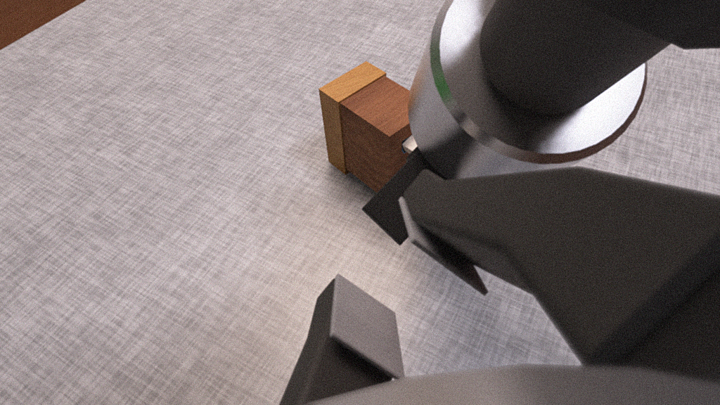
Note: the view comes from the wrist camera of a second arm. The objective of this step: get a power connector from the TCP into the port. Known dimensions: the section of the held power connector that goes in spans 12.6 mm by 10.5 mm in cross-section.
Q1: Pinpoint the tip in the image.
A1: (411, 142)
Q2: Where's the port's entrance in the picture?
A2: (409, 143)
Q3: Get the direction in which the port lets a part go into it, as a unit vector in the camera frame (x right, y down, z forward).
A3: [-0.67, -0.55, 0.50]
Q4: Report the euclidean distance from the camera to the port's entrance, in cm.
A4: 31.0 cm
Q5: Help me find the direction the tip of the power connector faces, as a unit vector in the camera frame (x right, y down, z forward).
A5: [-0.59, -0.48, 0.64]
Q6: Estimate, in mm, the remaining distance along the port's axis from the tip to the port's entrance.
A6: 1 mm
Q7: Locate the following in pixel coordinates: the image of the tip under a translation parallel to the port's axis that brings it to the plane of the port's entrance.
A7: (409, 141)
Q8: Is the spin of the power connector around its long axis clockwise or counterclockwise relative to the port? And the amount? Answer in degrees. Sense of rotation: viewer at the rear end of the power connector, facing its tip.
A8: Counterclockwise, 17.1 degrees
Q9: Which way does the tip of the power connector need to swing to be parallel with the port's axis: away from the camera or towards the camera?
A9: Towards
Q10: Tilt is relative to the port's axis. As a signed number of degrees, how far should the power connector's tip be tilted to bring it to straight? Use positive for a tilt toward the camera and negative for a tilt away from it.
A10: +9.9°
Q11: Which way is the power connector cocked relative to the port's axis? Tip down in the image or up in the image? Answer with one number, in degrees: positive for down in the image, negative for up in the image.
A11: 1.9
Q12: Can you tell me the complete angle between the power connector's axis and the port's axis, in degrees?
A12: 10.1 degrees
